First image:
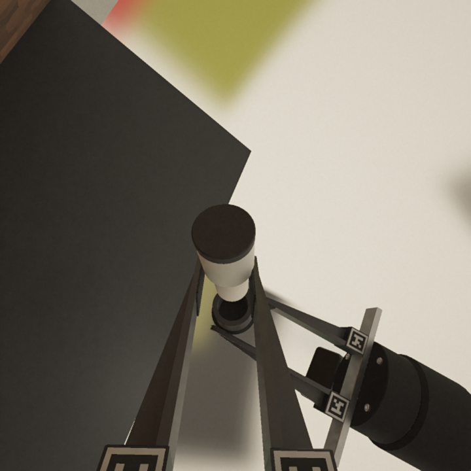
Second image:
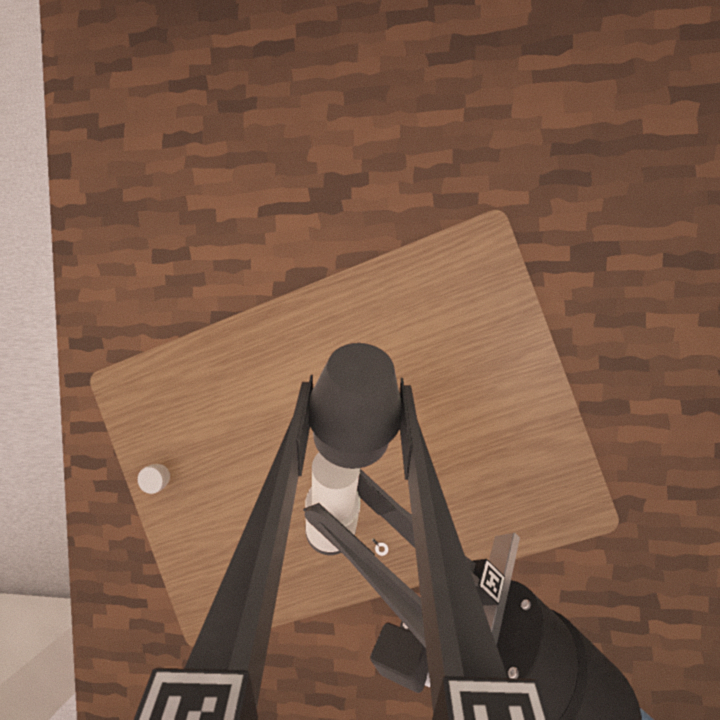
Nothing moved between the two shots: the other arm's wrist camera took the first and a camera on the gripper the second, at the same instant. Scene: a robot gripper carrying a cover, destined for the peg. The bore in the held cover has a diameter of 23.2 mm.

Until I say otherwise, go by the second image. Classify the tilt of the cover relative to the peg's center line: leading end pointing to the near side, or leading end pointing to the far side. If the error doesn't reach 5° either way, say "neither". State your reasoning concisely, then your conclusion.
If it were straight, the cover would be seen about 33° from end-on
It's seen about 32° from end-on
Its back end leans 33 - 32 = 1° to the near side, so its leading end points to the far side
Final answer: neither
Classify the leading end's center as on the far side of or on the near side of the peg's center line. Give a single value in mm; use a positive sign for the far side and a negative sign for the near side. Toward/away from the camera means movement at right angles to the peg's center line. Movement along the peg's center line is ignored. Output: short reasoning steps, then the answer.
The second image: leading end at (351, 434), peg at (336, 466)
The first image: leading end at (232, 305), peg at (232, 285)
Let g be the gap along the axis, d the offset away from the second image's camera, and s the offset to the right in the second image
s ≈ 5.1 mm
In the second image it looks 13.0 mm out along the axis: 0.48 g + 0.87 d - 0.02 s = 13.0
In the first image it looks 14.2 mm out along the axis: 0.34 g - 0.51 d + 0.79 s = 14.2
Solving: g = 28.7 mm, d = -0.8 mm
Final answer: -0.8
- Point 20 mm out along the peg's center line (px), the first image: (233, 294)
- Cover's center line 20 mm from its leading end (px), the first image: (234, 312)
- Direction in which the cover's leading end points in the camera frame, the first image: [-0.06, -0.50, -0.87]
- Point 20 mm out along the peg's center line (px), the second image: (338, 442)
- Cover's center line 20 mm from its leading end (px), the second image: (355, 404)
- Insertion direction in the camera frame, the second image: [-0.08, 0.67, 0.74]
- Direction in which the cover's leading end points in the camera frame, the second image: [-0.09, 0.66, 0.75]
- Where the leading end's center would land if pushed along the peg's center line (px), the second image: (347, 470)
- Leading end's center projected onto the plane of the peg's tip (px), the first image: (230, 292)
